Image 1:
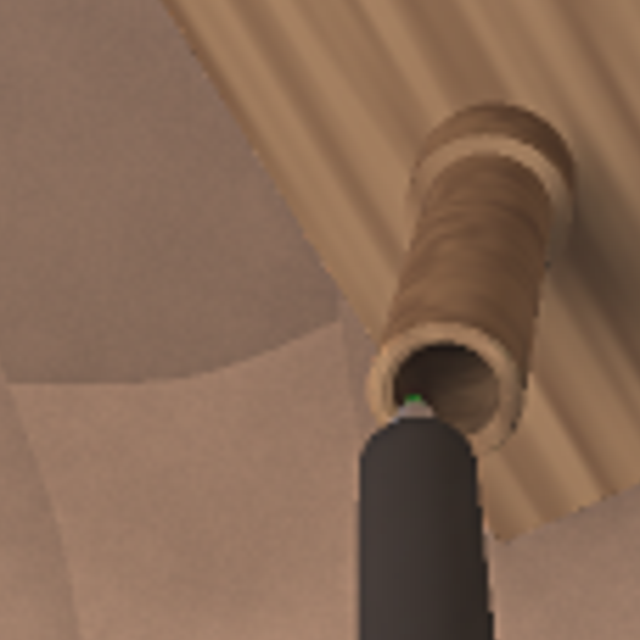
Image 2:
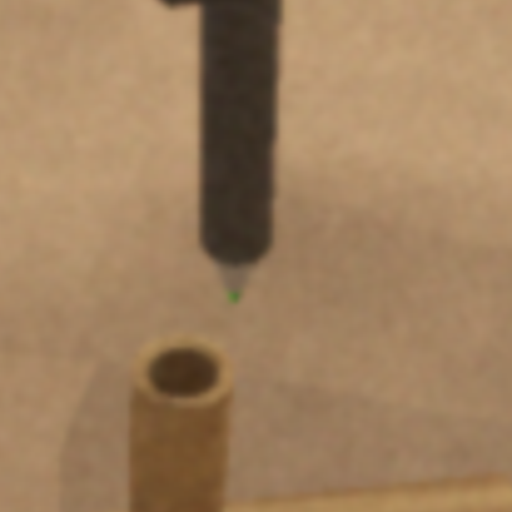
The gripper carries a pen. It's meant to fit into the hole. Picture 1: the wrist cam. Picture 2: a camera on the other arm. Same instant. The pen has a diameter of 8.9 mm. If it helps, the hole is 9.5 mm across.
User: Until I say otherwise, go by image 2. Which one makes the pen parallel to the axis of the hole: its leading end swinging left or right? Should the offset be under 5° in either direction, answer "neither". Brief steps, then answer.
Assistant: Leading end at (234, 300)
30 mm back along its center line: (238, 136)
If it were straight, that would be at (248, 113)
The difference has a component of 9.0 px left
At about 8.74 px/mm, that's 9.0 / 8.74 = 1.0 mm
Its back end leans asin(1.0 / 30) = 2° that way, so its leading end points right
Final answer: neither

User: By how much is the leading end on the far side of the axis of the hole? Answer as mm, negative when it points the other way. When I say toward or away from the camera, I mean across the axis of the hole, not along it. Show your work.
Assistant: Image 2: leading end at (234, 300), hole at (182, 368)
Image 1: leading end at (414, 400), hole at (445, 395)
Let g be the gap along the axis, d the offset away from image 2's camera, and s the offset to the right in image 2
s ≈ 6.2 mm
In image 2 it looks 8.9 mm out along the axis: 0.7 g + 0.72 d - 0.01 s = 8.9
In image 1 it looks -2.4 mm across the axis (right is positive): -0.88 d - 0.47 s = -2.4
Solving: g = 13.4 mm, d = -0.6 mm
Final answer: -0.6

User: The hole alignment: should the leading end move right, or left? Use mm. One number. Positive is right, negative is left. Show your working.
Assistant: Leading end at (234, 300), hole at (182, 368)
Gap along the axis ≈ 13.6 mm
Pushed straight in, it lands at (229, 374)
Its miss has a component of 46.9 px right
Scale that way ≈ 7.6 px/mm
Offset = 46.9 / 7.6 = 6.2 mm
Final answer: -6.2

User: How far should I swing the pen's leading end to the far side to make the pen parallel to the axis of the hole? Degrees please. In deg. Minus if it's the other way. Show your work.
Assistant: Leading end at (234, 300)
30 mm back along its center line: (238, 136)
If it were straight, that would be at (248, 113)
The difference has a component of 21.1 px to the near side
At about 5.42 px/mm, that's 21.1 / 5.42 = 3.9 mm
Its back end leans asin(3.9 / 30) = 7° that way, so its leading end points to the far side
Final answer: -7
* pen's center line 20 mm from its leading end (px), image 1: (420, 520)
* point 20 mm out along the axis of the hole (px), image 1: (420, 505)
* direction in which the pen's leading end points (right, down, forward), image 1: [0.02, -0.41, 0.91]
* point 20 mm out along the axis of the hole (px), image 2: (188, 257)
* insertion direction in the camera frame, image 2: [0.03, 0.72, 0.69]
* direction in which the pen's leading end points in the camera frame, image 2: [0.08, 0.63, 0.77]
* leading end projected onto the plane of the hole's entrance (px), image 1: (431, 332)
